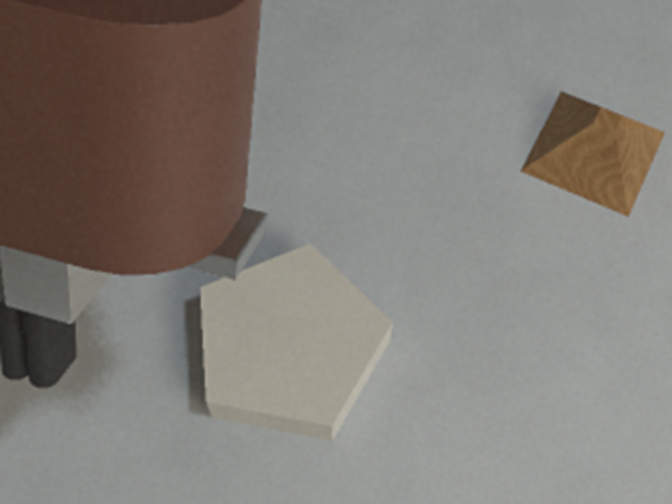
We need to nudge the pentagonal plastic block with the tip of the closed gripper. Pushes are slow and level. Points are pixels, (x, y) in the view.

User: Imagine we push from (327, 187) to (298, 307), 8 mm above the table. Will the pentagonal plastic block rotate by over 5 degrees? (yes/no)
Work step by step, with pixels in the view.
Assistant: In the view, it goes mostly down.
The center of mass is at (289, 342).
The push's line passes through the center of mass.
Pushing down, through the center of mass, slides it with almost no turn.
Answer: no
